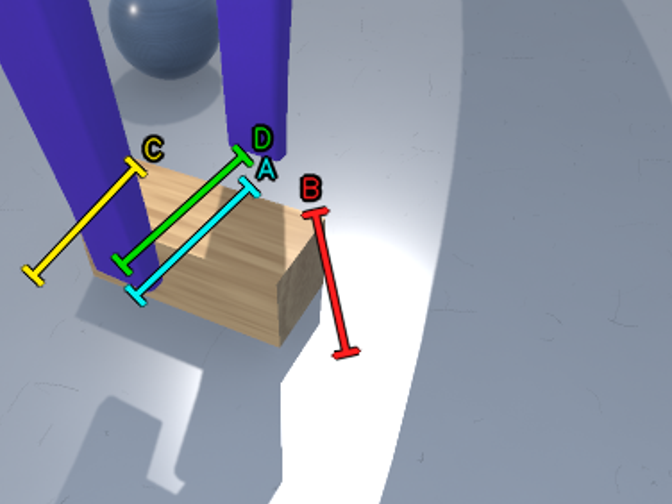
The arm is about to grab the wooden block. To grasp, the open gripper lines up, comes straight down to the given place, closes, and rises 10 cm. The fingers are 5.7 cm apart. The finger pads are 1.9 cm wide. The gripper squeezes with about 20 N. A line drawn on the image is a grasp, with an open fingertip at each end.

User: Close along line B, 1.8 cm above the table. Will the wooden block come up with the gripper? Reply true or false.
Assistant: false
